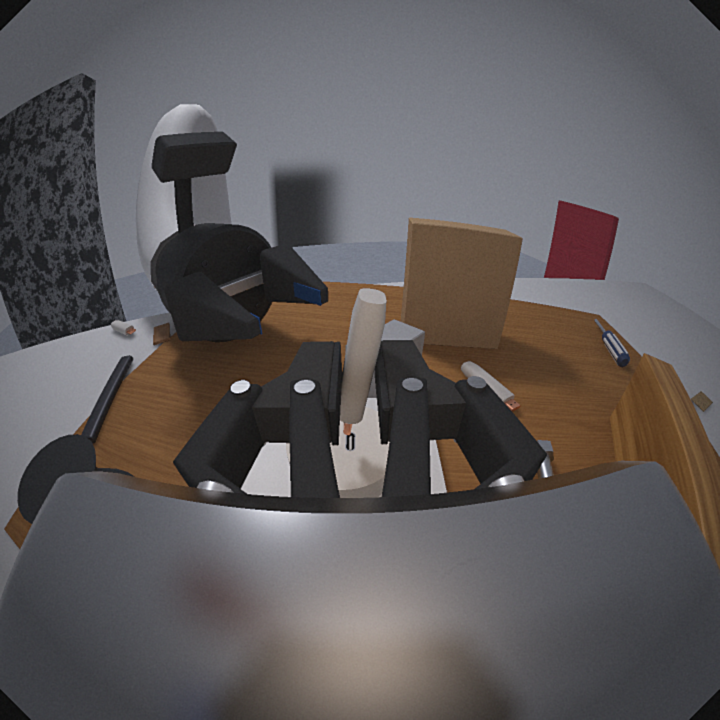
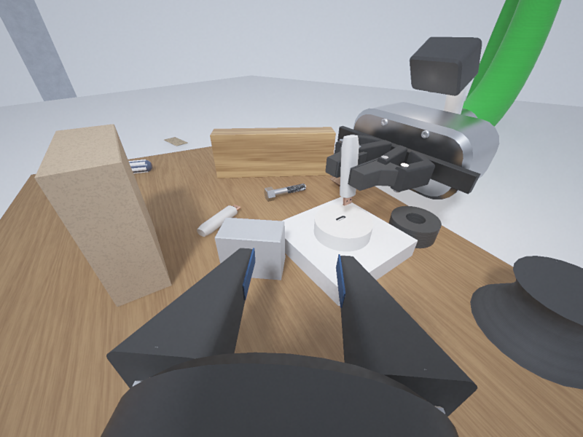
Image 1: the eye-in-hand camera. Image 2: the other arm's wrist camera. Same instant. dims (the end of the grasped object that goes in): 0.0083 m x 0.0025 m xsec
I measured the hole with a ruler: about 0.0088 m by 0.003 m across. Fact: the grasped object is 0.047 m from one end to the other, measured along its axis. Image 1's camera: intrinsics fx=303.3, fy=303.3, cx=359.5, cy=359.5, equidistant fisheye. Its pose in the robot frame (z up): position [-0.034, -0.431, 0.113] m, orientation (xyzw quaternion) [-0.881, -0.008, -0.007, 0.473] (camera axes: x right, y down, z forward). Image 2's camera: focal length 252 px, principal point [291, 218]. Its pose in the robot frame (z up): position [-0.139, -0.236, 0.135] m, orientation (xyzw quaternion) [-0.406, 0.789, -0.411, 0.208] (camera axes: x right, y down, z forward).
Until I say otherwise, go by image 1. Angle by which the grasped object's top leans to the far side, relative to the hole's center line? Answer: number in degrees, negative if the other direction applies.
-2

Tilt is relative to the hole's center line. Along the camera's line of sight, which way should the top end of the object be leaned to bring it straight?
Away from the camera

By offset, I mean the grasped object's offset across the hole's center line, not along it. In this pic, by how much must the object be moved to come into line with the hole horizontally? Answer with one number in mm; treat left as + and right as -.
-1.2 mm

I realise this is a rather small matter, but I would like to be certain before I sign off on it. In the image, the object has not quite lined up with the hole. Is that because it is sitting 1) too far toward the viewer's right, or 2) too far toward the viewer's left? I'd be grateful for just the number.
2

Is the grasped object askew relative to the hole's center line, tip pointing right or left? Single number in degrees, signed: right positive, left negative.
-8

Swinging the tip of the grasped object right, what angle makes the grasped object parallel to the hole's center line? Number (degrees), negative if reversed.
8

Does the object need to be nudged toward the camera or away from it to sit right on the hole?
Away from it

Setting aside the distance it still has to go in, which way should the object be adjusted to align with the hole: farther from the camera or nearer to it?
Farther
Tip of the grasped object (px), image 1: [347, 426]
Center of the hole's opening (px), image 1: [350, 441]
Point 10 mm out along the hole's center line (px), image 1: [350, 422]
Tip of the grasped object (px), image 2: [347, 204]
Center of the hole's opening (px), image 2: [340, 218]
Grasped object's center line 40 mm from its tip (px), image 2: [350, 147]
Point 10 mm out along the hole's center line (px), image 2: [342, 206]
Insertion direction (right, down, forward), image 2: [-0.01, 0.82, 0.58]
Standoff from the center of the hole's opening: 11.7 mm
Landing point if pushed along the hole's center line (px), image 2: [345, 217]
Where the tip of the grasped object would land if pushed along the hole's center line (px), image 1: [347, 448]

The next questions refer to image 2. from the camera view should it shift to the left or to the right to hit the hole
to the left

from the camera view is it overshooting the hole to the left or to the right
to the right
